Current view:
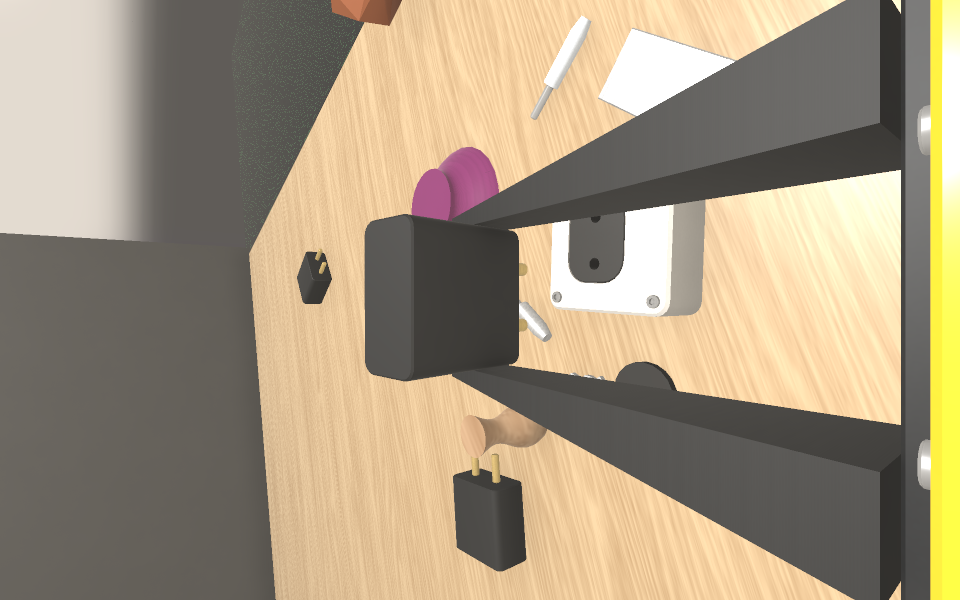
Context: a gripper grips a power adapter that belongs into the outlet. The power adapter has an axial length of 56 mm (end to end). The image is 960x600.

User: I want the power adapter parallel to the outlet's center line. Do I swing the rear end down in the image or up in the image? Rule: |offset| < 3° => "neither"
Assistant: neither
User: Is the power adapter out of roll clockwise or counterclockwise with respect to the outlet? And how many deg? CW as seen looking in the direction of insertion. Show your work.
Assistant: Across its tip, its midline runs from [523, 263] to [523, 331]
Matched to the outlet, that would run from [524, 263] to [522, 331]
So it's rolled about 2° counterclockwise
So: 2° counterclockwise
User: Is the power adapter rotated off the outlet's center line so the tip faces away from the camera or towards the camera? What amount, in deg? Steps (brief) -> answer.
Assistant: If it were straight, the power adapter would be seen about 47° from end-on
It's seen about 38° from end-on
Its rear end leans 47 - 38 = 9° towards the camera, so its tip points away from the camera
So: 9° away
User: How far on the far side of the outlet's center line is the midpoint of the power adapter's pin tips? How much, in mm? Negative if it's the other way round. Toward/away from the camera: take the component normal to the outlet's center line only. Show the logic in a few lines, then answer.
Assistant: Tip at [523, 297], outlet at [594, 240]
Gap along the axis ≈ 43.0 mm
Pushed straight in, it lands at [602, 297]
Its miss has a component of 11.9 px towards the camera
Scale that way ≈ 2.03 px/mm
Offset = 11.9 / 2.03 = 5.9 mm
So: -5.9
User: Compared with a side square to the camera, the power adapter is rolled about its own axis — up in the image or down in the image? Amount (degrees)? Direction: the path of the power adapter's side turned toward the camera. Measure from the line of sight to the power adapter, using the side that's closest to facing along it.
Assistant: 0°
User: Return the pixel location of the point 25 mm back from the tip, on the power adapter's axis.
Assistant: [472, 297]
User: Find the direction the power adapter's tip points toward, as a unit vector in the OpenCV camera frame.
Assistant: [0.70, 0.00, 0.71]
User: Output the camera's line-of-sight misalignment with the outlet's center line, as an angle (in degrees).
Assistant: 39
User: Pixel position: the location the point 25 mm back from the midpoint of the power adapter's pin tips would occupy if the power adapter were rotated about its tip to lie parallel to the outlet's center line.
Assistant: [464, 297]
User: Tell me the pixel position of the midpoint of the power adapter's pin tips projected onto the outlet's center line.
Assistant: [516, 231]
